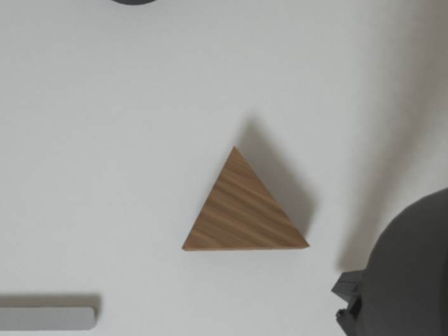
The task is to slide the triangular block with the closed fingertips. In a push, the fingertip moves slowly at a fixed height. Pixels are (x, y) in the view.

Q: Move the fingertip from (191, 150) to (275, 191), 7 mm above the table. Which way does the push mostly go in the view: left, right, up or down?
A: right

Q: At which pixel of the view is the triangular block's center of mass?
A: (240, 215)

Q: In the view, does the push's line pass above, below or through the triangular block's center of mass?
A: Above it

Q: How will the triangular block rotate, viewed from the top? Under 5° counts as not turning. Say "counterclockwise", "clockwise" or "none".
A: clockwise
